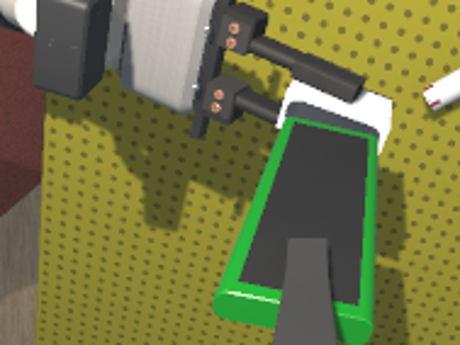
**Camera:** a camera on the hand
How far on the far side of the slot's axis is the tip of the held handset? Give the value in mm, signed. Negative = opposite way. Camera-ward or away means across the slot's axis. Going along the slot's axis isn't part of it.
-9.4

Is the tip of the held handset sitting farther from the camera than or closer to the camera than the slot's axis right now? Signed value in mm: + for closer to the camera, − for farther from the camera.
9.4

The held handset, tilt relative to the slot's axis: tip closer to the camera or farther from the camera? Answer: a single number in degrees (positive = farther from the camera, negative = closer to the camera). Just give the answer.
1

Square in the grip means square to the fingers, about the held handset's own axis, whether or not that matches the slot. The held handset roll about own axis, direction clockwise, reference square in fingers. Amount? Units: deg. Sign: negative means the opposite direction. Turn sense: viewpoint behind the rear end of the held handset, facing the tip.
9

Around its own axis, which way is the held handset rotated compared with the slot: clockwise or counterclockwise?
counterclockwise

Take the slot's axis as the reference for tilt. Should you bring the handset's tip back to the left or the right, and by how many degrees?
The right, 2°

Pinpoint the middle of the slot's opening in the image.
(332, 128)

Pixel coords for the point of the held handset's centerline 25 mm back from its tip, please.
(325, 159)

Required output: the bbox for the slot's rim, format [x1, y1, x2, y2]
[285, 102, 379, 152]

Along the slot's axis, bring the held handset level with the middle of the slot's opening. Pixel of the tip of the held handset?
(337, 111)

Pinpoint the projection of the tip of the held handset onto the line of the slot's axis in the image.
(325, 153)
